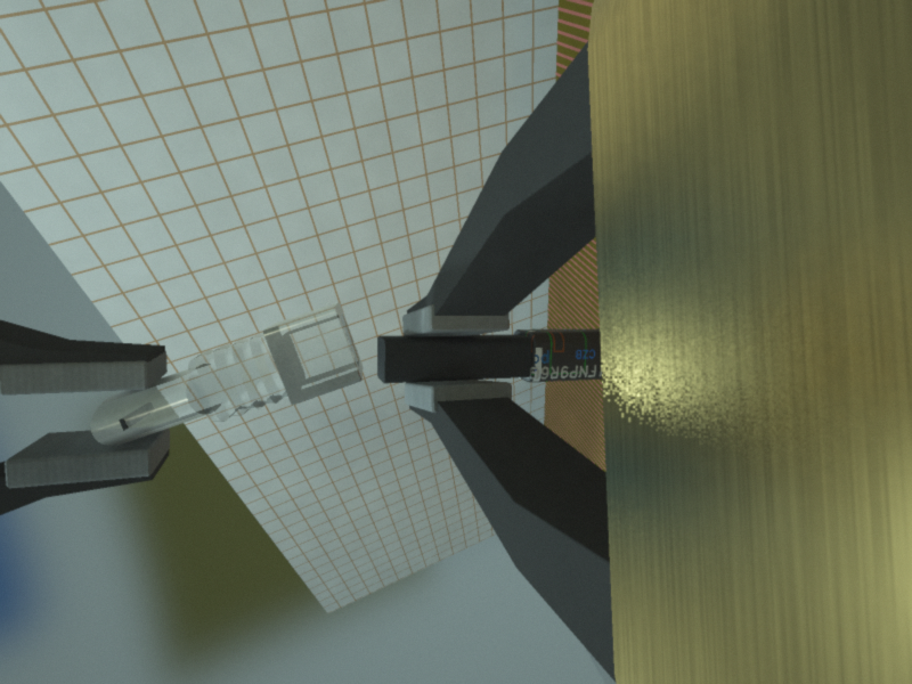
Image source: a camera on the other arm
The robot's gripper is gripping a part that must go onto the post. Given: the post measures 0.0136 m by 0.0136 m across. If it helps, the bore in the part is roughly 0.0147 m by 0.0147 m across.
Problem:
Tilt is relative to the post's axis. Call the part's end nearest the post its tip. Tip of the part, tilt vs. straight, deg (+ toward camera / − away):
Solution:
12°
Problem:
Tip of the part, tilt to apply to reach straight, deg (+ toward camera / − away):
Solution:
-12°
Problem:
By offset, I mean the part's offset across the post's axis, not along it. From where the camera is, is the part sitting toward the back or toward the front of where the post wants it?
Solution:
front
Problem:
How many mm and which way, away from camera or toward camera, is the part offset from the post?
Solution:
11.6 mm toward the camera.
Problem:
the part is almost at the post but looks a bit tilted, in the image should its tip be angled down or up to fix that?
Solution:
its tip should be angled down.
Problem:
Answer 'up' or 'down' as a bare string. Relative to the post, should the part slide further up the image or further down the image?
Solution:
down
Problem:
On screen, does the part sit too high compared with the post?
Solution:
Yes
